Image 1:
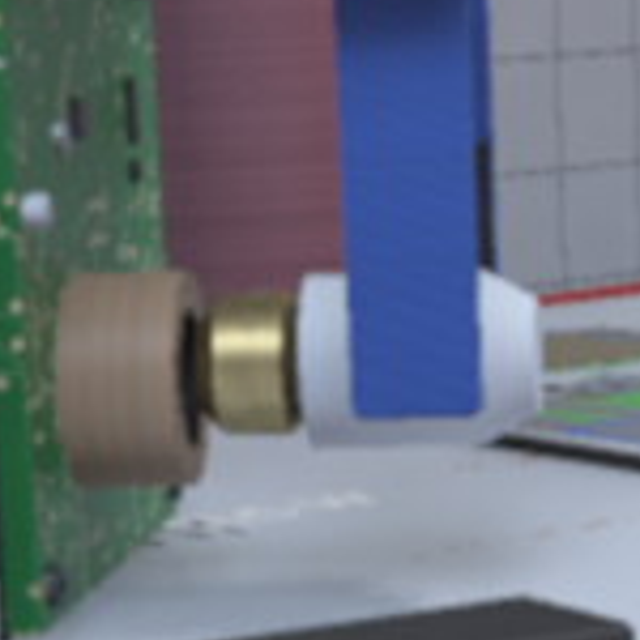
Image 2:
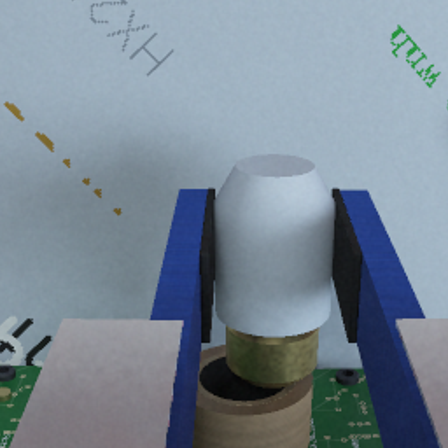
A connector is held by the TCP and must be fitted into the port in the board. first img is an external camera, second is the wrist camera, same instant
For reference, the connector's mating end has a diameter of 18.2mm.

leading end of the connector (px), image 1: x=204, y=365
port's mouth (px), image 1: x=191, y=378
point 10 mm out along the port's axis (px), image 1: x=267, y=375
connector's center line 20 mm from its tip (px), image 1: x=358, y=360
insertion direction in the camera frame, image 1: [-0.99, 0.02, 0.16]
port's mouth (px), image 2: x=244, y=376
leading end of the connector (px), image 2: x=271, y=371
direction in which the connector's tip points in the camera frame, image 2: [0.00, 0.93, 0.35]
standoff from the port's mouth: 0.0027 m
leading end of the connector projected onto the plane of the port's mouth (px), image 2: x=271, y=382
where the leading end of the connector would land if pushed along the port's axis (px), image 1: x=183, y=366
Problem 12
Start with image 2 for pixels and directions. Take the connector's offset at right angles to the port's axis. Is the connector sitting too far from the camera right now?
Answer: No
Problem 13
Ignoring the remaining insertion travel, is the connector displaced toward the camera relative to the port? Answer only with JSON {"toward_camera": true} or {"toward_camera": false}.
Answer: {"toward_camera": true}
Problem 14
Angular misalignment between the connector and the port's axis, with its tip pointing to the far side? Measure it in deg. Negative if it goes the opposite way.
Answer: 0
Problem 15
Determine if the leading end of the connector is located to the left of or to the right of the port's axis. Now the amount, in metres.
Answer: 0.0056 m right
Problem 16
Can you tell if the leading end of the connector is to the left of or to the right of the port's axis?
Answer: right
